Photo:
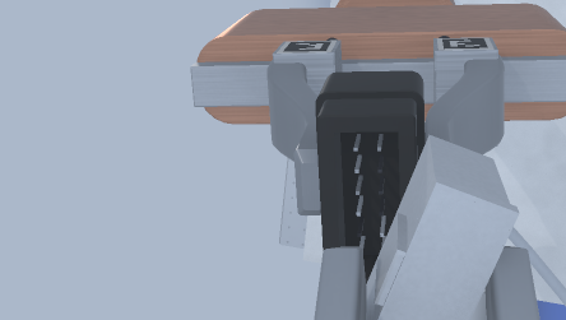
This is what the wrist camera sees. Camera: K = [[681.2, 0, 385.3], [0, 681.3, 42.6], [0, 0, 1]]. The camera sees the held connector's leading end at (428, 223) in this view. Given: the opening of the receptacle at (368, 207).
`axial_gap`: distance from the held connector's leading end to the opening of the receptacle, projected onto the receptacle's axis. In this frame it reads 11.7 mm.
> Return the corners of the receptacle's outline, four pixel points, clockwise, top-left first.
(334, 132), (398, 131), (402, 278), (341, 278)

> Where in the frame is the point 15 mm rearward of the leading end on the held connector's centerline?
(432, 271)

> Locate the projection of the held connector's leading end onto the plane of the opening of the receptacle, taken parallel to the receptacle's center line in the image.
(427, 192)

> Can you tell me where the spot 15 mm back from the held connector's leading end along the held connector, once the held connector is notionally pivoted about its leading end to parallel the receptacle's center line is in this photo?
(429, 274)

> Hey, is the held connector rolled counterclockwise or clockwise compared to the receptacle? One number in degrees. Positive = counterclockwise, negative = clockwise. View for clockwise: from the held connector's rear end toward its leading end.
-23

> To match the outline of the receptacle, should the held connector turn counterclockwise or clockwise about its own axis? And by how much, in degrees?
23° counterclockwise

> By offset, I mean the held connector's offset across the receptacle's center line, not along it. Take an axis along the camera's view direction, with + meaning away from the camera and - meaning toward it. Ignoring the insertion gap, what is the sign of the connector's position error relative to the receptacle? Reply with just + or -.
-

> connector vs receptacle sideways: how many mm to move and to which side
10.2 mm, left

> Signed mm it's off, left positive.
-10.2 mm

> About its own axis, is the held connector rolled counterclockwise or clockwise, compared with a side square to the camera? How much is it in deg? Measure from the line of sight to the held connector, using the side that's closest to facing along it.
27° clockwise

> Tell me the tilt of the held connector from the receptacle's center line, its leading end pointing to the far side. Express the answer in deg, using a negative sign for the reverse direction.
2

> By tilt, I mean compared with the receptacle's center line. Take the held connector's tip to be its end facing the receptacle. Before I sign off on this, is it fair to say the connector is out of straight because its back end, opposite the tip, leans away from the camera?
No
